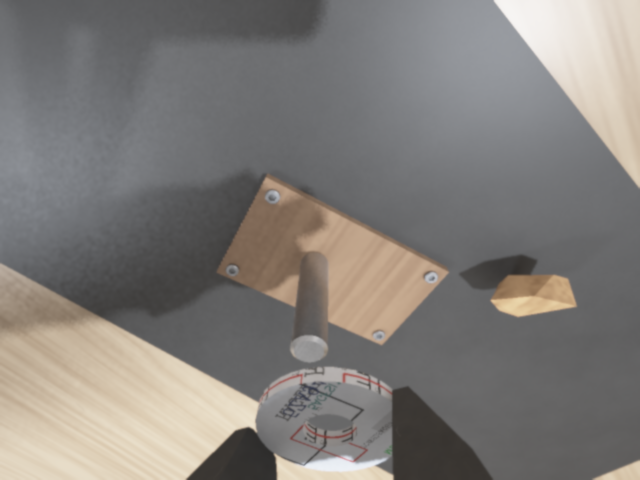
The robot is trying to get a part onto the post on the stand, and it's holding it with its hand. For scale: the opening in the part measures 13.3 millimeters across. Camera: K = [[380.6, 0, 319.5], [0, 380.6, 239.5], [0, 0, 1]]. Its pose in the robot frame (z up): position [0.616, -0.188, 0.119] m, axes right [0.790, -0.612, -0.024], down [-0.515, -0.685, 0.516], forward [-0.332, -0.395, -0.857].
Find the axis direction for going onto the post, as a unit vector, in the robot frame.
[0.00, 0.00, -1.00]
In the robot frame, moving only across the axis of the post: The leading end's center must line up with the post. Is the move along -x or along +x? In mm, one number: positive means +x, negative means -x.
-8
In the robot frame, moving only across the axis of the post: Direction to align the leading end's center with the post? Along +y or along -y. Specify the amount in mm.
1 mm +y
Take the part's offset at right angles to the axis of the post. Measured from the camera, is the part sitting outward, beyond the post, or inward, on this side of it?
Inward
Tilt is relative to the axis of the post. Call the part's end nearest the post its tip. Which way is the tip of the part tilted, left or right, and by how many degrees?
Right, 2 degrees
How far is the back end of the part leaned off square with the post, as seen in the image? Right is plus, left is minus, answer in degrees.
-2°
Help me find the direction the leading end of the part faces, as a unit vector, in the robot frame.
[0.03, -0.01, -1.00]
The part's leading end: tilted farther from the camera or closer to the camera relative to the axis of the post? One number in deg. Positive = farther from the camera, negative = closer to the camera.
-1
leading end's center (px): [330, 415]
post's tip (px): [308, 351]
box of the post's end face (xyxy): [293, 340, 323, 362]
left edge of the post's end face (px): [293, 351]
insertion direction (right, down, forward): [0.02, -0.52, 0.86]
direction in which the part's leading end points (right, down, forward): [0.06, -0.52, 0.85]
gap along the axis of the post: 25 mm
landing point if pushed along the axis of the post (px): [330, 341]
